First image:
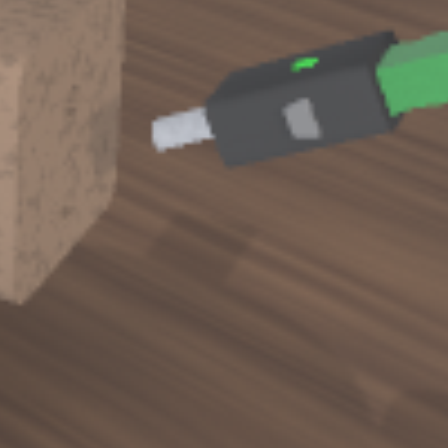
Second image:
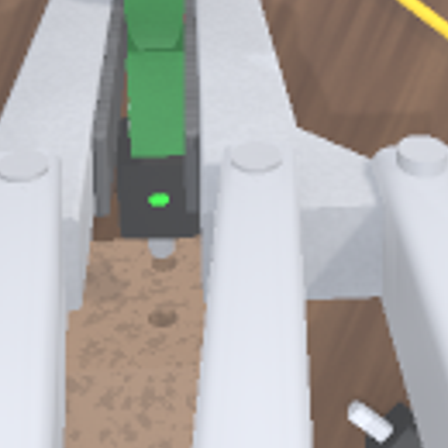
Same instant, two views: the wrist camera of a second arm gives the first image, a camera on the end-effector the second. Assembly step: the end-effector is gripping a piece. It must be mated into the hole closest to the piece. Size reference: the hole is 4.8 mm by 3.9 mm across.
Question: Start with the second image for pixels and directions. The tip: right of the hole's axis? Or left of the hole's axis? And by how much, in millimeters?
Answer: right, 0.1 mm
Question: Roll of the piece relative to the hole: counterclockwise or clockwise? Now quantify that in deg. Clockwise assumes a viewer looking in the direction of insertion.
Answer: Can't tell exactly from this view: somewhere between 18° clockwise and 17° counterclockwise. A closer look or another angle would help.
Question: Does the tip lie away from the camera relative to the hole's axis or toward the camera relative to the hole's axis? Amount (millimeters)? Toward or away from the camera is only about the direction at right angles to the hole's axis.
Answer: away, 2.0 mm
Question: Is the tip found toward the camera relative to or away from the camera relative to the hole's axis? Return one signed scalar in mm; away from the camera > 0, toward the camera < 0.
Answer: 2.0
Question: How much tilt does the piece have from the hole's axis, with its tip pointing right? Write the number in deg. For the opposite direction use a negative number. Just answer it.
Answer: 0
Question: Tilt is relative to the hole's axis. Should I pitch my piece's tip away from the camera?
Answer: No.
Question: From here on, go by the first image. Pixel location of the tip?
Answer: (159, 136)
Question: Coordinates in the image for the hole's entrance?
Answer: (72, 103)
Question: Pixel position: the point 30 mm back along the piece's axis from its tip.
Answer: (398, 77)
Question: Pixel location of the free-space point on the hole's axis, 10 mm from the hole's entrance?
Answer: (148, 118)
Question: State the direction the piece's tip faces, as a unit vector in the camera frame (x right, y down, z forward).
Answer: [-0.79, 0.22, 0.57]
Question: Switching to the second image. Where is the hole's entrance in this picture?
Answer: (162, 317)
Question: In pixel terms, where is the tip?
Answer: (161, 246)
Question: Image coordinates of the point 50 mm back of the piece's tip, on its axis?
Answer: (156, 48)
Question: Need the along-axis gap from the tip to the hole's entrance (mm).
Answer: 11.6 mm
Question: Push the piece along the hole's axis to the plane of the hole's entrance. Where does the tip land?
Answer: (163, 309)
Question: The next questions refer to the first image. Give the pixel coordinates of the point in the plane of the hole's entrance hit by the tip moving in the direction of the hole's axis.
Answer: (71, 118)
